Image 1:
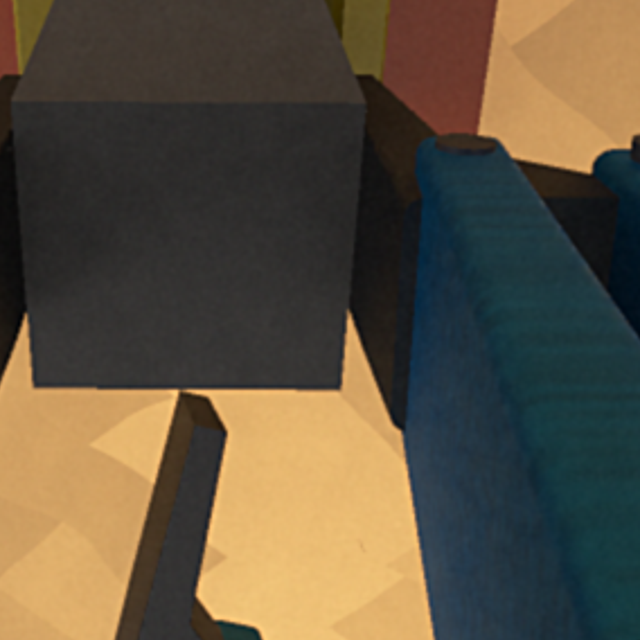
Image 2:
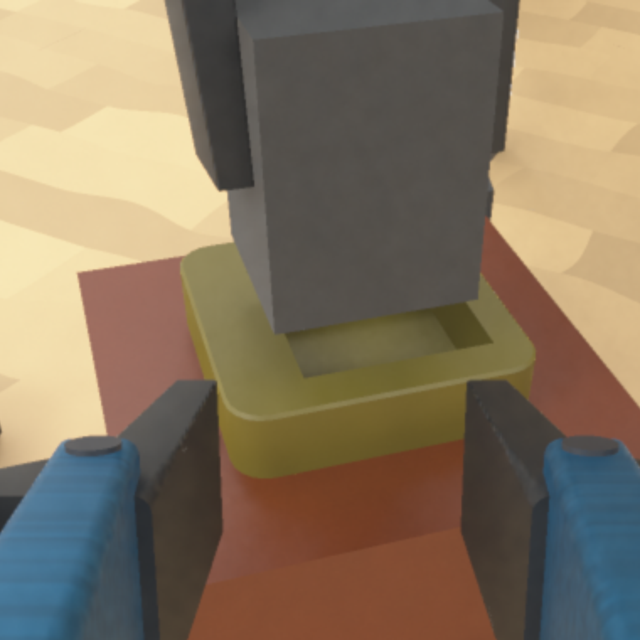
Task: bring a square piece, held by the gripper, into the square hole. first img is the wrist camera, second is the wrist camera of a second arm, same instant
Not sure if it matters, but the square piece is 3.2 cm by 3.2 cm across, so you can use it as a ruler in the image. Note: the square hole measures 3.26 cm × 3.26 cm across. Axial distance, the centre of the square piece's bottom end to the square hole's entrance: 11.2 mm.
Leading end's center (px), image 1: (188, 98)
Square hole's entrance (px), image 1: (225, 41)
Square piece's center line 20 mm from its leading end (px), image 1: (188, 162)
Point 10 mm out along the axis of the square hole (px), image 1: (228, 68)
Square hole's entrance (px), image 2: (370, 305)
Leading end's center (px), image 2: (348, 265)
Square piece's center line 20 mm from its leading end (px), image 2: (346, 145)
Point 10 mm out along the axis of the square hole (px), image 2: (371, 255)
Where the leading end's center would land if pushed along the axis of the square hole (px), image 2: (347, 322)
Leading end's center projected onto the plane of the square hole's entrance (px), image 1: (189, 66)
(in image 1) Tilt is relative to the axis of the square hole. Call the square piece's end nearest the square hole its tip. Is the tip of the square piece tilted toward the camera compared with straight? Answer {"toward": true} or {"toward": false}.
{"toward": false}
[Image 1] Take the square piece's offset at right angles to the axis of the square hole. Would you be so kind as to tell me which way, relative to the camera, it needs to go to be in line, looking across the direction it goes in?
Toward the camera
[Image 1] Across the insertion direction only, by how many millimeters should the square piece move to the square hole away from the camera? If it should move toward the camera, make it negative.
-4 mm
